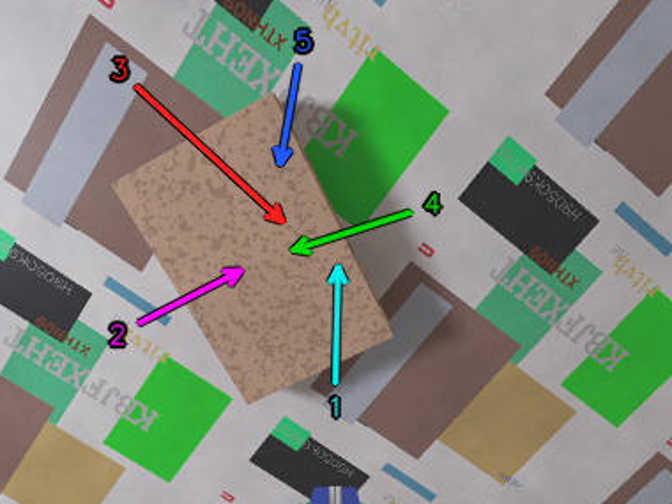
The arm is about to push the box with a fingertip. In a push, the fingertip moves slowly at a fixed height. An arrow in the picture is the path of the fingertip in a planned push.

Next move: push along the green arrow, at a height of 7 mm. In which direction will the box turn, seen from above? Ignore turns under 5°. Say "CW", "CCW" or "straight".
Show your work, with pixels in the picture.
The push goes from [409, 212] to [293, 249].
In the picture, it goes mostly left.
The center of mass is at [262, 258].
The push's line passes through the center of mass.
Pushing left, through the center of mass, slides it with almost no turn.
Answer: straight
